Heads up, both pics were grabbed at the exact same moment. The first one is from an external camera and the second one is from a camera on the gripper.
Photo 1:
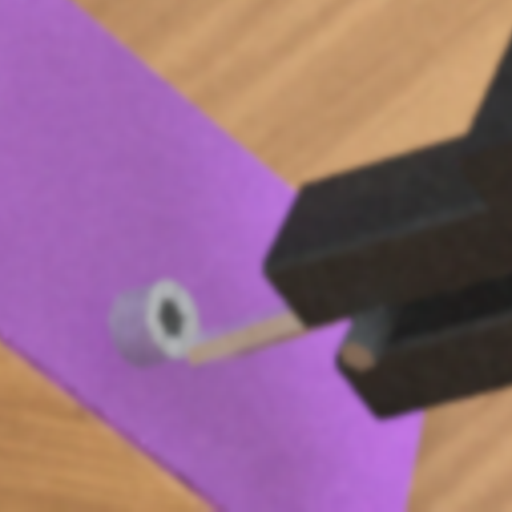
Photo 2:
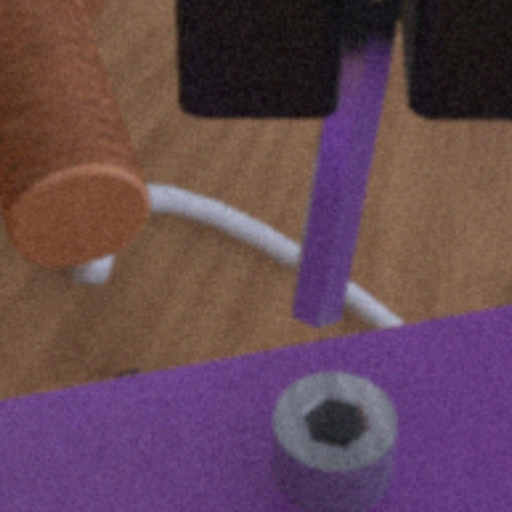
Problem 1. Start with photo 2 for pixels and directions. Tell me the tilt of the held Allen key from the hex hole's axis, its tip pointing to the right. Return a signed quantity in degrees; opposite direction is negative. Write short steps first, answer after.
Tip at (315, 310)
30 mm back along its center line: (359, 67)
If it were straight, that would be at (327, 78)
The difference has a component of 31.1 px to the right
At about 11.78 px/mm, that's 31.1 / 11.78 = 2.6 mm
Its tail end leans asin(2.6 / 30) = 5° that way, so its tip points to the left
Final answer: -5
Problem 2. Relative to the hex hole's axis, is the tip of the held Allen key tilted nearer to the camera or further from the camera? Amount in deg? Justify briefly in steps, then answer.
If it were straight, the held Allen key would be seen about 41° from end-on
It's seen about 45° from end-on
Its tail end leans 45 - 41 = 4° further from the camera, so its tip points nearer to the camera
Final answer: nearer, 4°
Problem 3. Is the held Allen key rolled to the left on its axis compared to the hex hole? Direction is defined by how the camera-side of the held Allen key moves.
yes
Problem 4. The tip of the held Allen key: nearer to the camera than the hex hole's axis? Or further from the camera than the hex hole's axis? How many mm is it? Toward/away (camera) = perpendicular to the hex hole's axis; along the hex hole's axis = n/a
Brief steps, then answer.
Photo 2: tip at (315, 310), hex hole at (335, 420)
Photo 1: tip at (197, 353), hex hole at (172, 319)
Let g be the gap along the axis, d the offset away from photo 2's camera, and s the offset to the right in photo 2
s ≈ -2.5 mm
In photo 2 it looks 10.4 mm out along the axis: 0.61 g + 0.8 d + 0.01 s = 10.4
In photo 1 it looks 2.1 mm out along the axis: 0.78 g - 0.55 d - 0.31 s = 2.1
Solving: g = 7.1 mm, d = 7.6 mm
Final answer: further, 7.6 mm
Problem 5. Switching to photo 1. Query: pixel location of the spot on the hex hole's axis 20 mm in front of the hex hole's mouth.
(273, 289)
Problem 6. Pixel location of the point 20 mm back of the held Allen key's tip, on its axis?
(289, 321)
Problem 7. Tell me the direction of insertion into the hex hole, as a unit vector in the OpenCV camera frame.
[-0.77, 0.31, 0.56]
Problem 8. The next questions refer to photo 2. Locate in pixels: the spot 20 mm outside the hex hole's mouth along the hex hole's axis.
(344, 282)
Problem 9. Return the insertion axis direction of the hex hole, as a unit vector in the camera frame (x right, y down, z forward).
[0.02, 0.72, 0.70]
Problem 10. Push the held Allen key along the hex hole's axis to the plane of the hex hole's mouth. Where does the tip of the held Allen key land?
(313, 357)
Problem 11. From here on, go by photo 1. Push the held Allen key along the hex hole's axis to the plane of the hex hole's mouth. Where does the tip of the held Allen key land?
(161, 363)
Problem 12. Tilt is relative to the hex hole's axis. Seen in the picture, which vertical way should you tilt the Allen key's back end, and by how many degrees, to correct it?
Down, 3°
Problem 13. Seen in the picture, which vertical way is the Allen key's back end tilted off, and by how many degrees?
Up, 3°
